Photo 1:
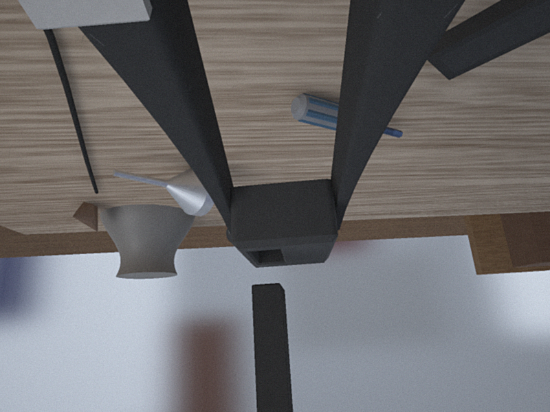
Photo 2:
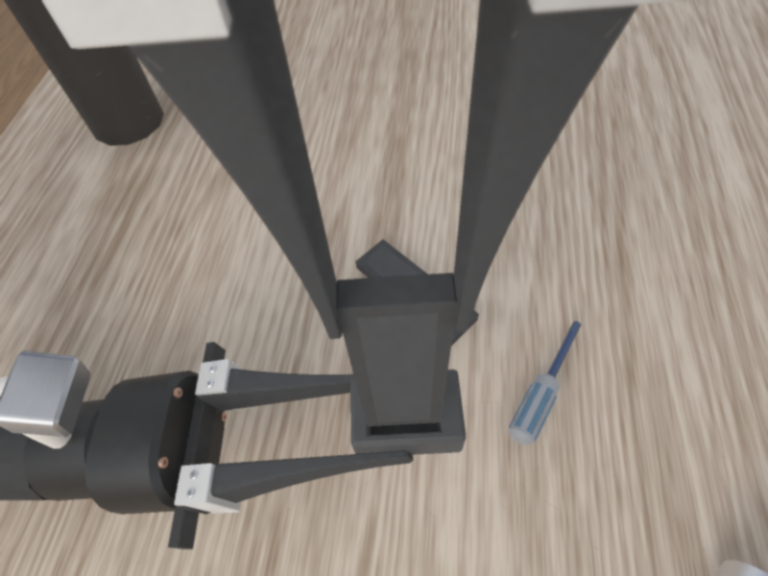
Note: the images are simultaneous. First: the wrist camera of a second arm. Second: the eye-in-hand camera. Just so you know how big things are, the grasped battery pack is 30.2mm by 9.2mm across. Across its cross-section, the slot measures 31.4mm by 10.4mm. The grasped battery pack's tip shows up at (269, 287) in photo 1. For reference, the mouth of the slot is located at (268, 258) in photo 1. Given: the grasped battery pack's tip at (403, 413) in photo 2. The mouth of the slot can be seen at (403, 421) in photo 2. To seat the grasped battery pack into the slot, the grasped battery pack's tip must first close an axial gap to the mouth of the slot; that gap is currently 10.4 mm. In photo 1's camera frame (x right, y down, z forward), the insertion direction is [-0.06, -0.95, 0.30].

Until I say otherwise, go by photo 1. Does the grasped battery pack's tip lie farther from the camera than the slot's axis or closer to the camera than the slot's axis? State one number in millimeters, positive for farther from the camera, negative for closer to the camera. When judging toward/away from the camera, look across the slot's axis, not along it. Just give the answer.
0.0
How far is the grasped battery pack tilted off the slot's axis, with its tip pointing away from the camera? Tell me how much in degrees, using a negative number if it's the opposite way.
0.0
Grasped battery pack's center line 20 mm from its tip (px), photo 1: (273, 347)
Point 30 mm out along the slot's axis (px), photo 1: (273, 346)
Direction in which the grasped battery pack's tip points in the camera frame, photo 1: [-0.06, -0.95, 0.30]
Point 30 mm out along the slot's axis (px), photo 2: (402, 396)
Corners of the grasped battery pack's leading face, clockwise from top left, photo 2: (367, 405), (437, 402), (439, 421), (368, 425)
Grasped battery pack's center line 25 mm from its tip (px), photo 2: (402, 392)
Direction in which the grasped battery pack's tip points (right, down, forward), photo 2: [0.06, 0.53, 0.85]
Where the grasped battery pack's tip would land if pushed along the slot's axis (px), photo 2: (403, 421)
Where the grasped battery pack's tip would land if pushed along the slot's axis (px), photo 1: (268, 258)
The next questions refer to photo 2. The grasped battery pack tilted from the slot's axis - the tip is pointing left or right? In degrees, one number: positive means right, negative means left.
0.0
